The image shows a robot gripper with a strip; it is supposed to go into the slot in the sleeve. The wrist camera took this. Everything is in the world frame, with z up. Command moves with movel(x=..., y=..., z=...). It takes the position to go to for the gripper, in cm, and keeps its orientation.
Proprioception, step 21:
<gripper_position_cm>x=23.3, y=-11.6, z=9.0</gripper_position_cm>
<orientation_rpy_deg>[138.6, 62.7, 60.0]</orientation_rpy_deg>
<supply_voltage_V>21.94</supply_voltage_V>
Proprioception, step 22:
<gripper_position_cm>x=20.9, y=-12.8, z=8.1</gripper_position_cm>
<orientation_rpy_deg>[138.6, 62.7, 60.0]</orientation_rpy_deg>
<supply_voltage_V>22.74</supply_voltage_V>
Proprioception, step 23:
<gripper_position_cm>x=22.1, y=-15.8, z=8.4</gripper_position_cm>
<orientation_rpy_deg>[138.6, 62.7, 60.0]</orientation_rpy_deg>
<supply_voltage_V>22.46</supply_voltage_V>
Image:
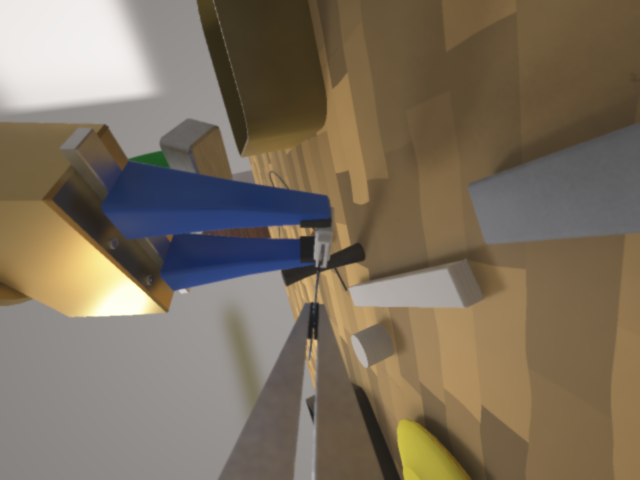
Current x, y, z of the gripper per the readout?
x=22.1, y=-15.8, z=8.4
